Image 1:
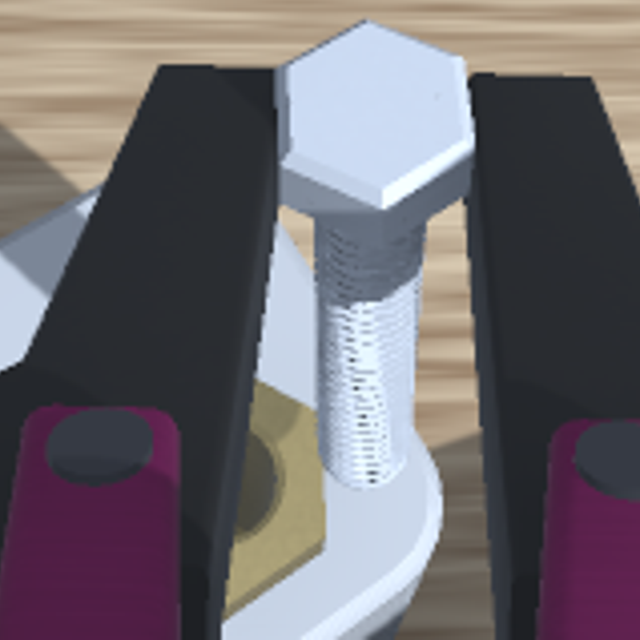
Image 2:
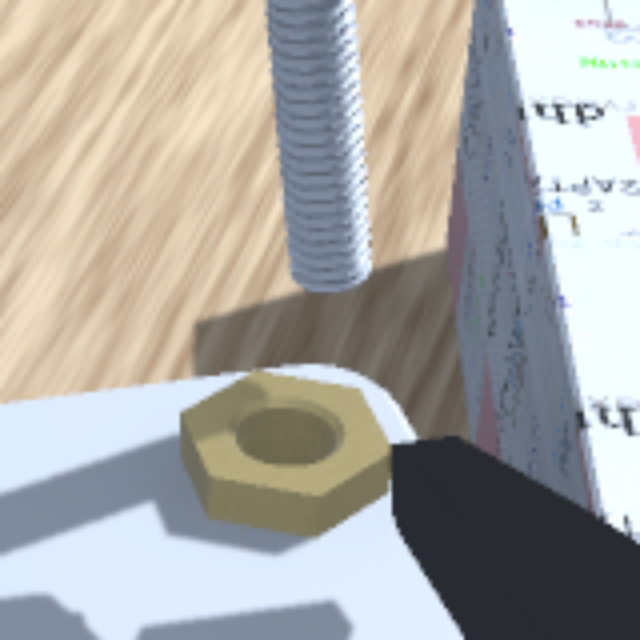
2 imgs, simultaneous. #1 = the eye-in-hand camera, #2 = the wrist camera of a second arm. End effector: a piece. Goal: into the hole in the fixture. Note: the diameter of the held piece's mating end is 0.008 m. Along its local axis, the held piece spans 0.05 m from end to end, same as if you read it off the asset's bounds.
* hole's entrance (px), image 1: [222, 478]
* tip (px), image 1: [363, 443]
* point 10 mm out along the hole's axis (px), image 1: [226, 441]
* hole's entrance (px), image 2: [286, 431]
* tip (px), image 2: [330, 271]
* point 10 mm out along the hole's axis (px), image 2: [292, 342]
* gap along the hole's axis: 10.9 mm
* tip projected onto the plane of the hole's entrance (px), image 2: [323, 366]
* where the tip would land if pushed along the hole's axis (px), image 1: [352, 483]
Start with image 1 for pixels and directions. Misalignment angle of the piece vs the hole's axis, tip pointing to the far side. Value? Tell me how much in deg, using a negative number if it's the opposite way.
-6
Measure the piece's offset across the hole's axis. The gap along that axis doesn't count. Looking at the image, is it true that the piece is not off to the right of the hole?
No
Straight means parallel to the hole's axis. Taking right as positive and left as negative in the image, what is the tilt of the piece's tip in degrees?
5°
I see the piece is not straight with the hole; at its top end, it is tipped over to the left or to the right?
It is tipped to the left.
